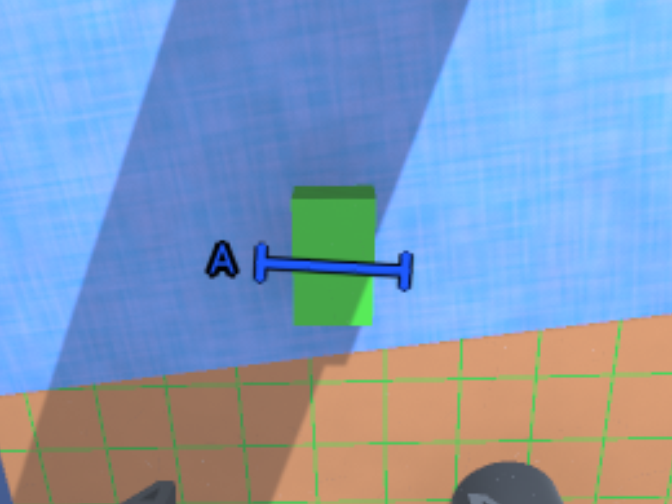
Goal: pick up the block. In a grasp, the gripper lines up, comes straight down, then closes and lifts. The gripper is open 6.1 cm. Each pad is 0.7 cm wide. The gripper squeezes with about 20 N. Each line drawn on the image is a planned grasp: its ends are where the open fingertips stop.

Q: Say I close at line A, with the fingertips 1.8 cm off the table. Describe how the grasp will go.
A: It's held firmly, and lifts cleanly.
